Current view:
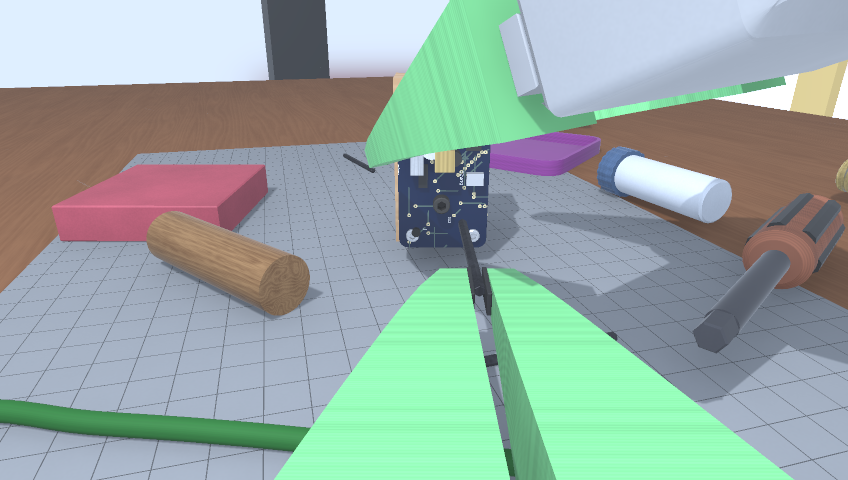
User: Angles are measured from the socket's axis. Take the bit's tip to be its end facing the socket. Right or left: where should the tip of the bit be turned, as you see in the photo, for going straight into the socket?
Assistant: right
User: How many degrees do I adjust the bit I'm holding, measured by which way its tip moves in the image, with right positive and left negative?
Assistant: 2°
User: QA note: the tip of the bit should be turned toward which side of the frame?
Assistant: Right
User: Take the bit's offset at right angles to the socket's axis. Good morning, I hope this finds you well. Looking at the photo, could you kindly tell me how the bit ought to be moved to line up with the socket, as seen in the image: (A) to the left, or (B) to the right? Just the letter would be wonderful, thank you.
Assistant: A
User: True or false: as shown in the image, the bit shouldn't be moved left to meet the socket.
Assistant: False
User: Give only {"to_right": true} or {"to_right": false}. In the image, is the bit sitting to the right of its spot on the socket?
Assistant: {"to_right": true}
